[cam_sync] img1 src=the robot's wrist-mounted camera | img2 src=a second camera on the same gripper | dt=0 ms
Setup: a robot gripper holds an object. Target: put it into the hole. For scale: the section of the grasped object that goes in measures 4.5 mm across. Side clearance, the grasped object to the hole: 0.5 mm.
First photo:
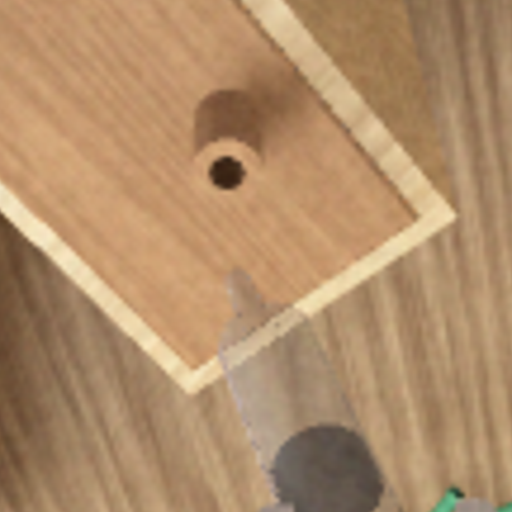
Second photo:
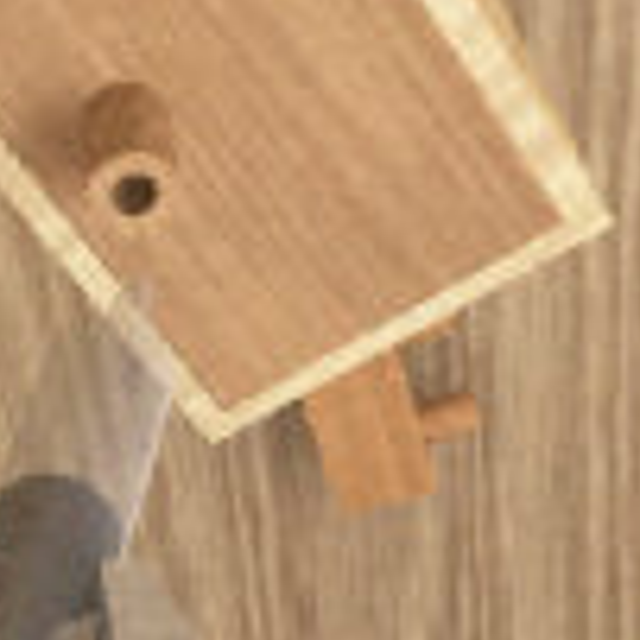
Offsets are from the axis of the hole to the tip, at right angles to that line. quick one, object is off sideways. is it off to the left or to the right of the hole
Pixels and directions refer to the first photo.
to the right
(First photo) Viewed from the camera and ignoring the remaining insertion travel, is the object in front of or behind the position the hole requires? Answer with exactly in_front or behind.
behind
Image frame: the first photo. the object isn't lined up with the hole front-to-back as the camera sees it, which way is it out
back, away from the camera
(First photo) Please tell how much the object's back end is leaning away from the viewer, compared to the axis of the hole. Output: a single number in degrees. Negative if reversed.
0.7
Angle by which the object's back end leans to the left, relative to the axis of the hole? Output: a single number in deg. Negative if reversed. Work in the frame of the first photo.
-13.3
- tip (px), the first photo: [237, 279]
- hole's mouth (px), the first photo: [227, 173]
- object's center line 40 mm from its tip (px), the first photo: [317, 458]
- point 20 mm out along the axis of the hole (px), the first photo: [226, 239]
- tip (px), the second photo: [137, 291]
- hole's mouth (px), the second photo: [134, 195]
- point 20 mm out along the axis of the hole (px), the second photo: [145, 288]
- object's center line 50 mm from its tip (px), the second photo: [34, 592]
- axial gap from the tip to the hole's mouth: 25.5 mm
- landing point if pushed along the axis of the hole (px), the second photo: [123, 171]
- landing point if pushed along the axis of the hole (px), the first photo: [237, 191]
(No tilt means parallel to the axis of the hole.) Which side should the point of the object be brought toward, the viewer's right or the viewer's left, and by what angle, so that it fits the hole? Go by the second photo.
The viewer's left, 12.9°
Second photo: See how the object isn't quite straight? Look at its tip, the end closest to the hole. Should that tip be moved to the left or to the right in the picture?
Left
